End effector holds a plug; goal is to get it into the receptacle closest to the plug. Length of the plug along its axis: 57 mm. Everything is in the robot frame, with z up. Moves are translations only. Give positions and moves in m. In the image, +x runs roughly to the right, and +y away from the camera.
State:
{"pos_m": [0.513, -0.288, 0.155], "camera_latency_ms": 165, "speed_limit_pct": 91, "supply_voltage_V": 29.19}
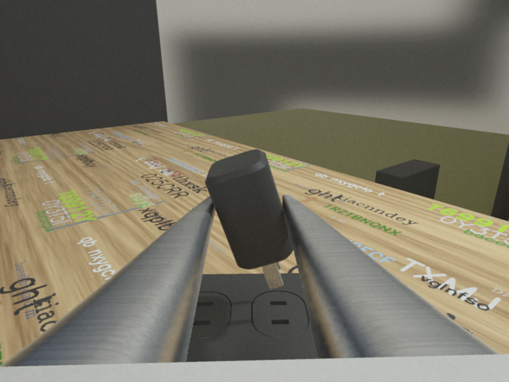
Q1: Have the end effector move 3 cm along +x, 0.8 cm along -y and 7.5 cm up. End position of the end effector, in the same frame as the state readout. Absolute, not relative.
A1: [0.543, -0.296, 0.230]
